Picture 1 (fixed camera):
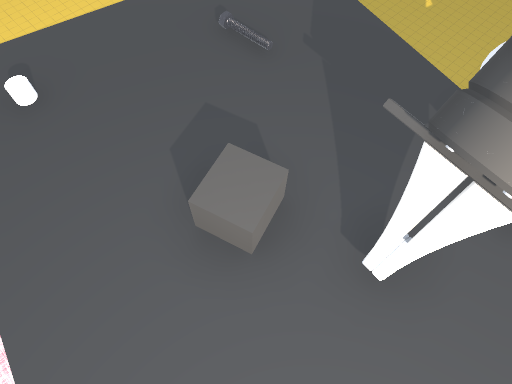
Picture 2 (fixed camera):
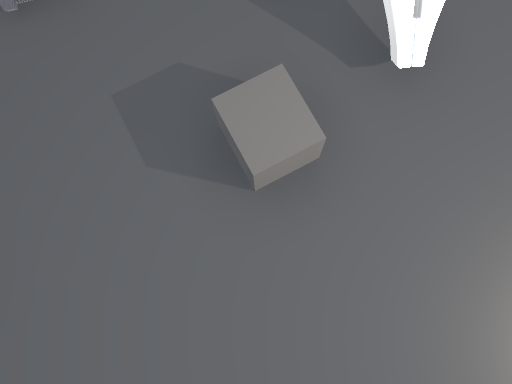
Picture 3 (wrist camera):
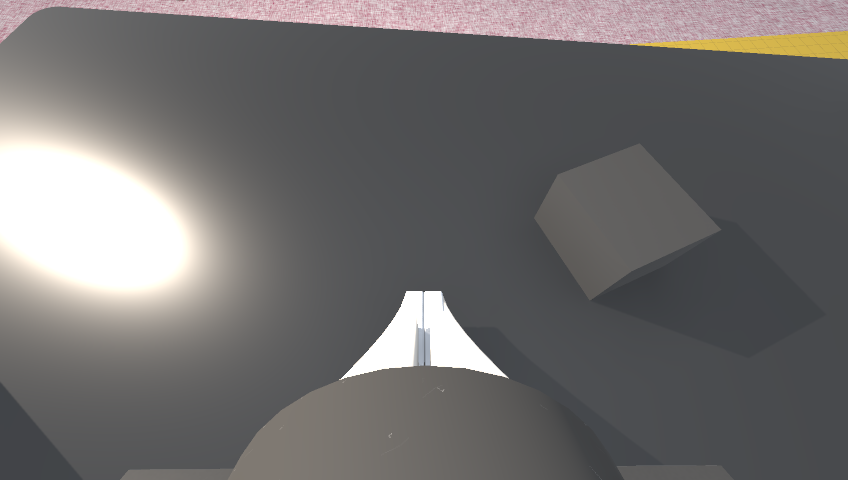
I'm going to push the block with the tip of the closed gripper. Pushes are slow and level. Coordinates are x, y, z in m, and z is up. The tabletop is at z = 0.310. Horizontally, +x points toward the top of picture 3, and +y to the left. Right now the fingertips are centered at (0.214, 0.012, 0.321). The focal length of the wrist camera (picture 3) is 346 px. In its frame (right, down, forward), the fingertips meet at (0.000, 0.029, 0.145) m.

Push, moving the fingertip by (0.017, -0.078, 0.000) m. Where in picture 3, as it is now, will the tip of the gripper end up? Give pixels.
(602, 270)

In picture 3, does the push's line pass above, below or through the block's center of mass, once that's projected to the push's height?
Below it

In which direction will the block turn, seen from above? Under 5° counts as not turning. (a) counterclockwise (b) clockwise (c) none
a
